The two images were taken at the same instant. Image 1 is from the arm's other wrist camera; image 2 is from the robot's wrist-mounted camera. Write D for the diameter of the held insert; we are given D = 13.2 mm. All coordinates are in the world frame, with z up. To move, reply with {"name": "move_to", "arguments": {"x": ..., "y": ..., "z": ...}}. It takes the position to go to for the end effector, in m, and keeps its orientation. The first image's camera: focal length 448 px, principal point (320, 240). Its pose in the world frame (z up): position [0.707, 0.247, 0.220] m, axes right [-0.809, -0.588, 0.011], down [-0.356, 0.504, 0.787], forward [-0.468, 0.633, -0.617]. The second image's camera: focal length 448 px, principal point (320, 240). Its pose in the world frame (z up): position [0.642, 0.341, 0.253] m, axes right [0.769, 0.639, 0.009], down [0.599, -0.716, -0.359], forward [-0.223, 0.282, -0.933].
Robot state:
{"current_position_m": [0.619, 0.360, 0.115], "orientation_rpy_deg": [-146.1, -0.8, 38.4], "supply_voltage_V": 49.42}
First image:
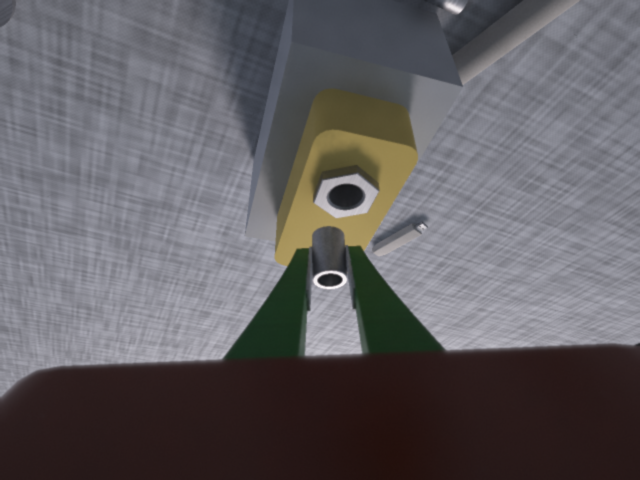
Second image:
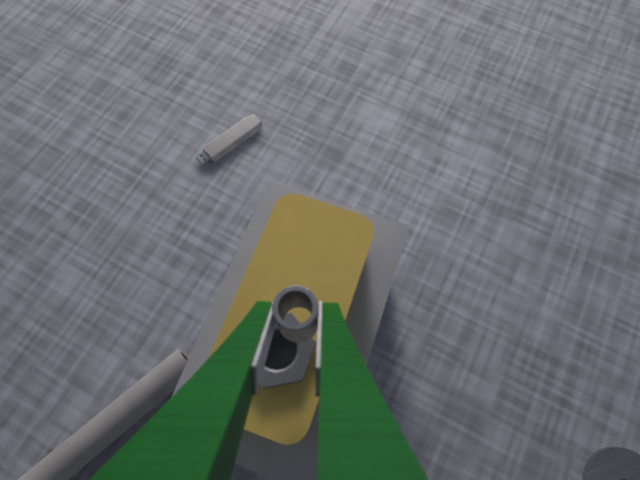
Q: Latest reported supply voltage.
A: 49.42 V
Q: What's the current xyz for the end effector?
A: [0.619, 0.360, 0.115]
